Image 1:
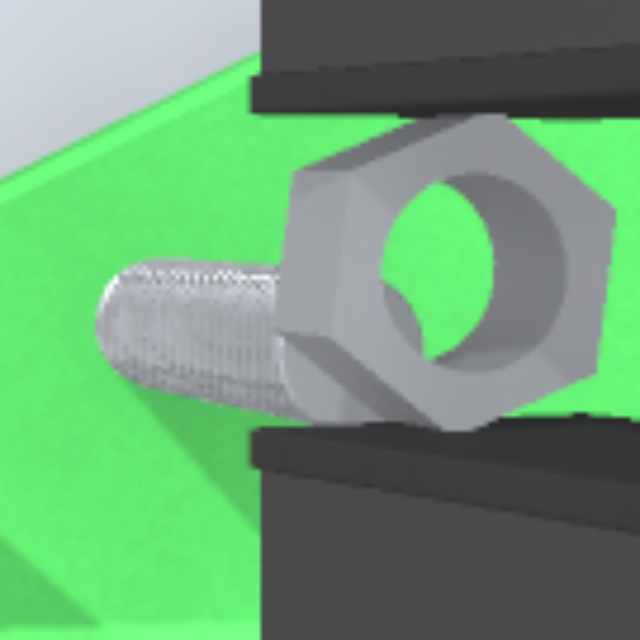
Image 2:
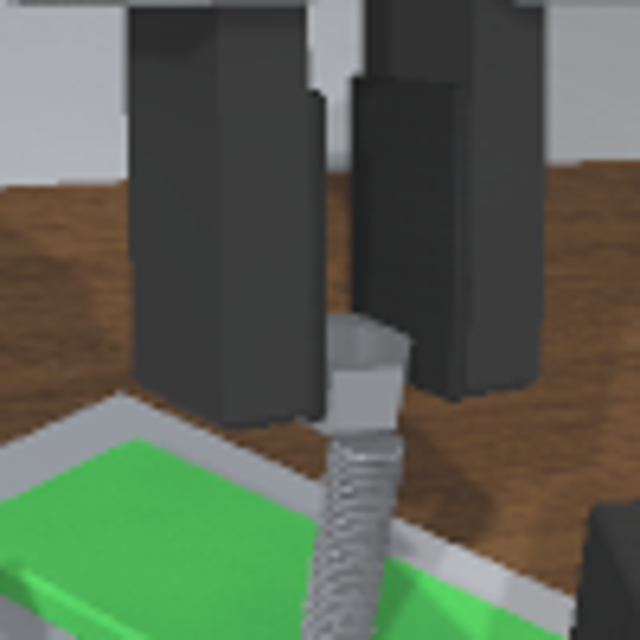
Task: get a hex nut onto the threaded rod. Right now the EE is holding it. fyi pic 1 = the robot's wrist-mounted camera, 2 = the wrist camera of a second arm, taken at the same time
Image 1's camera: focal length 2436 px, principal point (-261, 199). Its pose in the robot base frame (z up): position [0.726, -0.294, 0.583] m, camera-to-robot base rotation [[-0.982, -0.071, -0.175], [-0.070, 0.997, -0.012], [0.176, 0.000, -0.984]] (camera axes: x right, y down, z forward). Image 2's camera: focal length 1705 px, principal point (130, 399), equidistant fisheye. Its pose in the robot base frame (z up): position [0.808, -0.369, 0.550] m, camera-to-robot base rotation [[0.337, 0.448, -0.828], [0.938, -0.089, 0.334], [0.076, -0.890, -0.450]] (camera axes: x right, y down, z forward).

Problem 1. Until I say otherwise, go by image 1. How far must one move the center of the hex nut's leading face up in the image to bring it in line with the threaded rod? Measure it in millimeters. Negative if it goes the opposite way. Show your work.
Leading end at (406, 268), threaded rod at (353, 351)
Gap along the axis ≈ 4.4 mm
Pushed straight on, it lands at (366, 266)
Its miss has a component of 86.2 px up in the image
Scale that way ≈ 20.45 px/mm
Offset = 86.2 / 20.45 = 4.2 mm
=> -4.2
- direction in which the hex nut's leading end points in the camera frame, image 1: [-0.18, 0.00, 0.98]
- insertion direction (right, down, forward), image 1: [-0.18, 0.00, 0.98]
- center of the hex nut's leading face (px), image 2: (335, 403)
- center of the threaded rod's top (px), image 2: (368, 439)
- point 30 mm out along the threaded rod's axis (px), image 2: (410, 159)
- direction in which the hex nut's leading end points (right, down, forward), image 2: [-0.08, 0.89, 0.45]
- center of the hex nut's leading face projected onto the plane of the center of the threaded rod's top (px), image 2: (329, 442)

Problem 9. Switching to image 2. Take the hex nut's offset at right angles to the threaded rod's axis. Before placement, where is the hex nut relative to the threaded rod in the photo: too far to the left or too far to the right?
It's too far to the left.

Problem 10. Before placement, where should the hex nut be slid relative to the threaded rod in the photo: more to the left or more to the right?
It should be slid more to the right.
